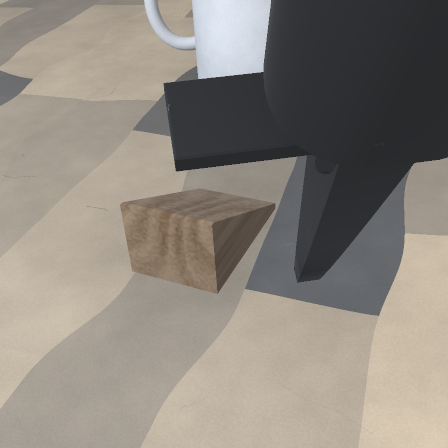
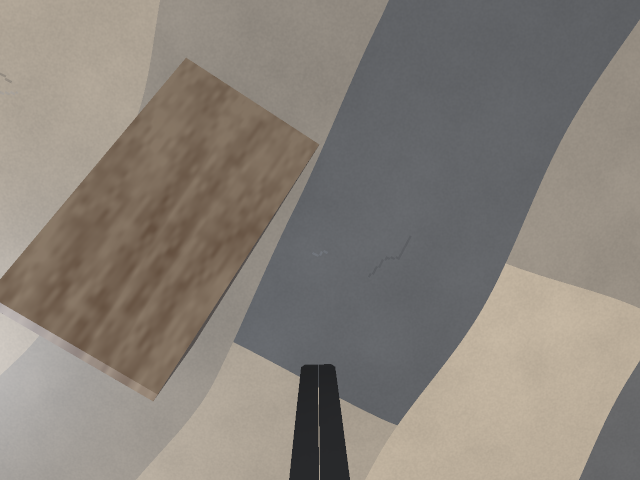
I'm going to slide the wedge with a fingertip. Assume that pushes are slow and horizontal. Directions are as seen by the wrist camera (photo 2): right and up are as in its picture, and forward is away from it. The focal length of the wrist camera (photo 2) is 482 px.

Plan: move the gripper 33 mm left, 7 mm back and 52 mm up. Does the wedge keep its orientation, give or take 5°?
No

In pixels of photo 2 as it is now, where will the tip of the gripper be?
(196, 186)

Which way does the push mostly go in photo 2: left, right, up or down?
up
